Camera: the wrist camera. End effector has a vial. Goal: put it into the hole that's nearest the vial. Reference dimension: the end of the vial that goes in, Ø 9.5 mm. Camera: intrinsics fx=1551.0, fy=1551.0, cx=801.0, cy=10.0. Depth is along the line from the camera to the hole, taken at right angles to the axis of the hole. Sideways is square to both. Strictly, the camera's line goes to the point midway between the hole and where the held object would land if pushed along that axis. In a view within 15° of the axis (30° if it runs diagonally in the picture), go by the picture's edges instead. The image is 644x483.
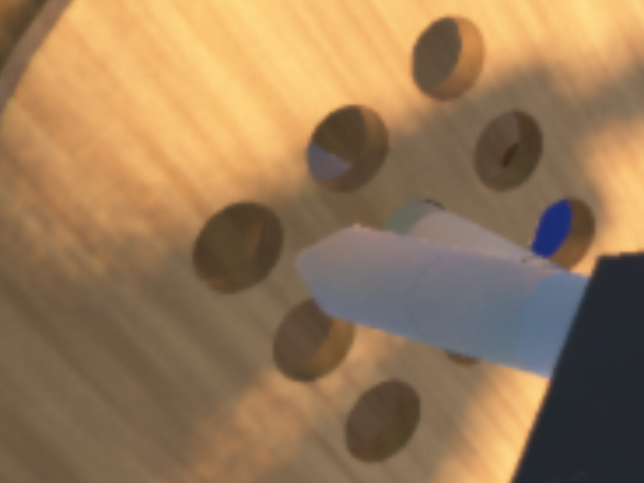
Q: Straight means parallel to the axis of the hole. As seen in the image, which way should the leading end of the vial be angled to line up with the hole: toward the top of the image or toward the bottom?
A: top
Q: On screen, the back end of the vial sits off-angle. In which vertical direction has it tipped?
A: Up
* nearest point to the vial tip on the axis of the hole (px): (272, 268)
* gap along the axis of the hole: 7 mm
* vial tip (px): (304, 260)
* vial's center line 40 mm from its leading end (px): (554, 323)
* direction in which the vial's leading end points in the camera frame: [-0.77, -0.04, 0.64]
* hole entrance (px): (239, 247)
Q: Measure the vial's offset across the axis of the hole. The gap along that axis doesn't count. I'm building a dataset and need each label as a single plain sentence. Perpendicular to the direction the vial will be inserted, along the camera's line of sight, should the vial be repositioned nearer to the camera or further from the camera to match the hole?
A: It should be repositioned nearer to the camera.
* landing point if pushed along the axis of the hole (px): (271, 240)
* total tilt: 9°
